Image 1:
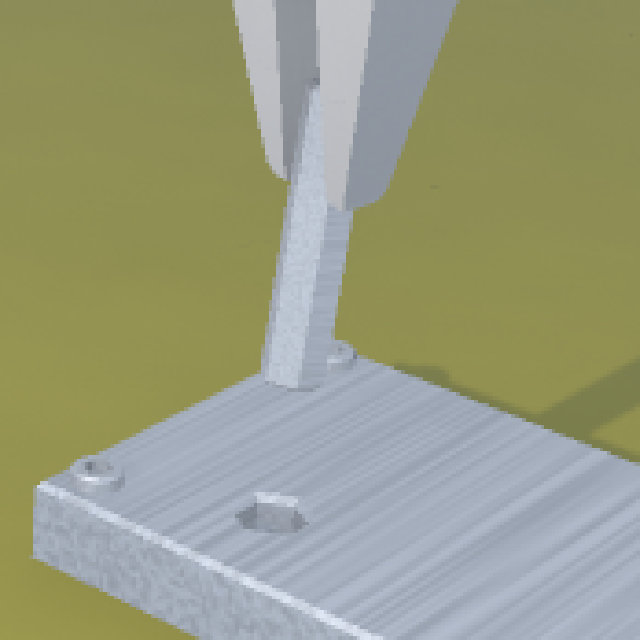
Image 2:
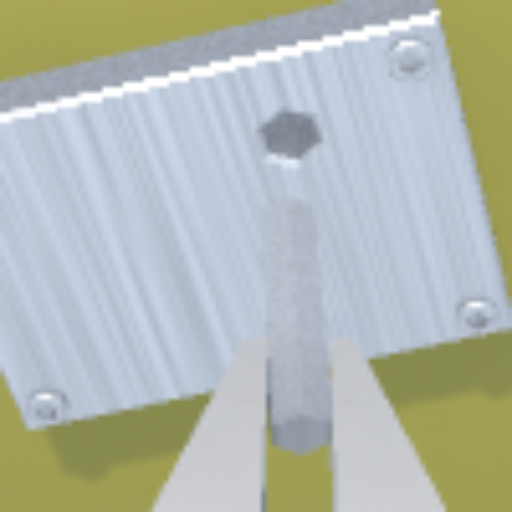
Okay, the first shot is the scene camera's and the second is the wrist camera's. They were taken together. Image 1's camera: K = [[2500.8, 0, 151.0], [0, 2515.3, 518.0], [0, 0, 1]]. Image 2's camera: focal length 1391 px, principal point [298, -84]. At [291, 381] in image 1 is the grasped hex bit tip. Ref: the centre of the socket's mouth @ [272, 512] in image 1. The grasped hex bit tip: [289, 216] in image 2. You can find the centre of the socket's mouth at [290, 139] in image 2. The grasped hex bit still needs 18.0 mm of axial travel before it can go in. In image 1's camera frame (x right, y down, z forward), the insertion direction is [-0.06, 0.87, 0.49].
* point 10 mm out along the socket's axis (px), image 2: [291, 178]
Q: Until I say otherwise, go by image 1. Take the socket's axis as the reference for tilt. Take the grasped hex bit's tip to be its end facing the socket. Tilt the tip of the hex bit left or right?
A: Right
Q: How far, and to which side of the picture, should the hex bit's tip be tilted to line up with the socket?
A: 4° to the right
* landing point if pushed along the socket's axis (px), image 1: [278, 513]
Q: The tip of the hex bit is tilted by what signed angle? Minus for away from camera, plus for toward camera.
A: +6°
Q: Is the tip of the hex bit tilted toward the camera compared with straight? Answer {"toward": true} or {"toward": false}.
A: {"toward": true}
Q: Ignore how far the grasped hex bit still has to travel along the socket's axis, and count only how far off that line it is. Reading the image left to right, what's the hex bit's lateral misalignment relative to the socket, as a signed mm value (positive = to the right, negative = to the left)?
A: +1 mm
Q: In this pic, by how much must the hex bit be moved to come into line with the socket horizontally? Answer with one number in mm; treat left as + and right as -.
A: +1 mm
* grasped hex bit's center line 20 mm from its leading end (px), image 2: [295, 328]
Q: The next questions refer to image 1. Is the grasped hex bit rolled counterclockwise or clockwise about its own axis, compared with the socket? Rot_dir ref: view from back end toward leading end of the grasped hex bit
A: clockwise
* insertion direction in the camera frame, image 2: [-0.02, -0.42, 0.91]
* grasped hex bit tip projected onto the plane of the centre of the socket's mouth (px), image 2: [287, 142]
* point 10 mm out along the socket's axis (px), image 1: [279, 440]
